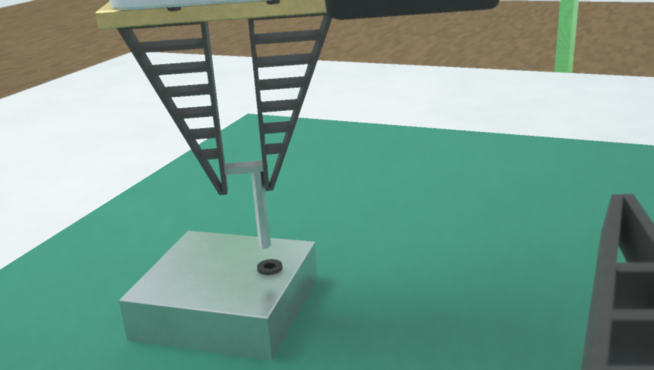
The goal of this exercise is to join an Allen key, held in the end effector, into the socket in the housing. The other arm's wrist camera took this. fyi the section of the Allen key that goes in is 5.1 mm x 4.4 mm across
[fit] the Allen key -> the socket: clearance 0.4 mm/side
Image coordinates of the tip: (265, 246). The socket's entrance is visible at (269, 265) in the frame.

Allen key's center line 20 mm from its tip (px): (260, 203)
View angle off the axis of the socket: 60°
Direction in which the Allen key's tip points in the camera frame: [0.05, 0.91, 0.41]
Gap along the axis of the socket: 11 mm
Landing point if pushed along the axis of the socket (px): (267, 268)
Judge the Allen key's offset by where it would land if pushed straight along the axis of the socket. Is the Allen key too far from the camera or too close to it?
Too close to the camera, by 2 mm.
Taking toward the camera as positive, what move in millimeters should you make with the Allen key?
-2 mm
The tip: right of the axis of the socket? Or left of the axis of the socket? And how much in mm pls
1 mm left
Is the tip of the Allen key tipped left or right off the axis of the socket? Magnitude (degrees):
0°
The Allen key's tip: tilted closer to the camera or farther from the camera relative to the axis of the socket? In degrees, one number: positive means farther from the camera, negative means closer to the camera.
0
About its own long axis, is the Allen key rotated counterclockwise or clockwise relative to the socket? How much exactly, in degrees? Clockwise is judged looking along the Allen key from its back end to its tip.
Can't tell exactly from this view: somewhere between 11° counterclockwise and 50° counterclockwise. A closer look or another angle would help.
